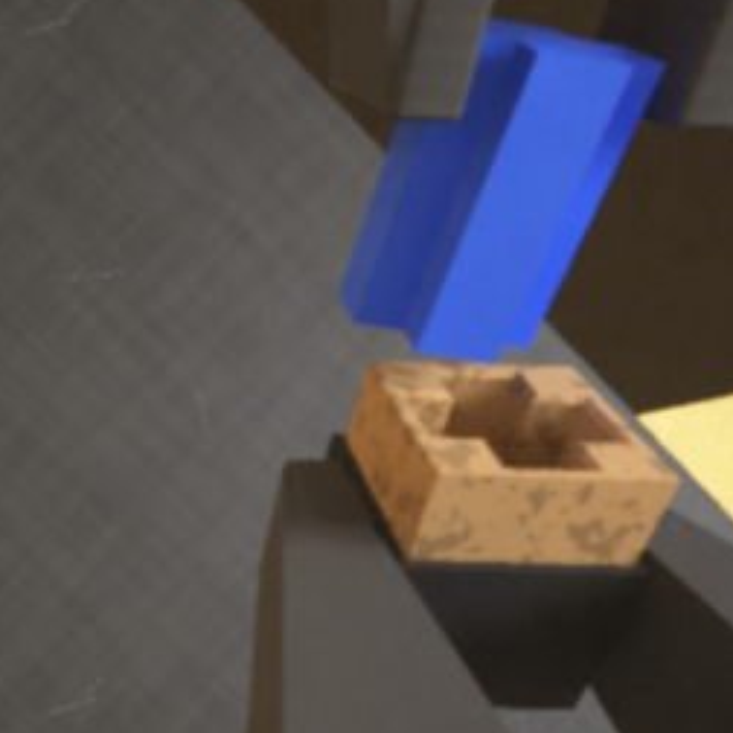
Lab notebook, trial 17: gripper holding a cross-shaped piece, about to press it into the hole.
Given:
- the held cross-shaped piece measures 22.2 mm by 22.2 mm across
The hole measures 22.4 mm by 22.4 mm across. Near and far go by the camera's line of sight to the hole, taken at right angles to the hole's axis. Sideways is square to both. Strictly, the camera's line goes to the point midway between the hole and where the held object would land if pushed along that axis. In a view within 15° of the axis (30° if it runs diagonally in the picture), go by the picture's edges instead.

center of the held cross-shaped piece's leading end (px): (430, 320)
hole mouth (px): (511, 415)
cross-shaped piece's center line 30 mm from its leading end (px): (535, 65)
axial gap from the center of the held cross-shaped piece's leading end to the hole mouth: 4.8 mm
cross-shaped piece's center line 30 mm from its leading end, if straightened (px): (514, 64)
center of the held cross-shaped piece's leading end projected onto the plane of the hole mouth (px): (419, 354)

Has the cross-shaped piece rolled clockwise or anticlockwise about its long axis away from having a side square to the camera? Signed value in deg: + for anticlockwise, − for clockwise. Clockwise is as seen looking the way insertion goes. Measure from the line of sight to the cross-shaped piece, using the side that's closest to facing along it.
22.8

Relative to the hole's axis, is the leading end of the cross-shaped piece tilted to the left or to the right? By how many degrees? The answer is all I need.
left, 4.0°

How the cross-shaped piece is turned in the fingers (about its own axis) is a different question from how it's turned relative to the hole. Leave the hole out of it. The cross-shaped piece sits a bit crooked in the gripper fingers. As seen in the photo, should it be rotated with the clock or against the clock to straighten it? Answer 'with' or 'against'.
against

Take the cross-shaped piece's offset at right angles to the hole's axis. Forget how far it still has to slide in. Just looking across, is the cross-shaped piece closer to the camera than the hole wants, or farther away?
farther away

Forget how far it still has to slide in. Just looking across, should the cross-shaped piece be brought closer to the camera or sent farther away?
closer

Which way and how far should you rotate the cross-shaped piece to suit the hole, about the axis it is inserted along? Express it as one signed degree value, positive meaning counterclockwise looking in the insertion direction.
+4.1°

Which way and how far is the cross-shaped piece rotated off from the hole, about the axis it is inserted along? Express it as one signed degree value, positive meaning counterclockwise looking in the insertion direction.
-4.1°

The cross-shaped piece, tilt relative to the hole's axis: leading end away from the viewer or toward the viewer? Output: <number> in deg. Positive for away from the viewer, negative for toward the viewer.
-3.3

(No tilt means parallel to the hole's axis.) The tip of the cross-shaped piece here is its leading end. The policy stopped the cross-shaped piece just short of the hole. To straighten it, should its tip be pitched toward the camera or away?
Its tip should be pitched away from the camera.
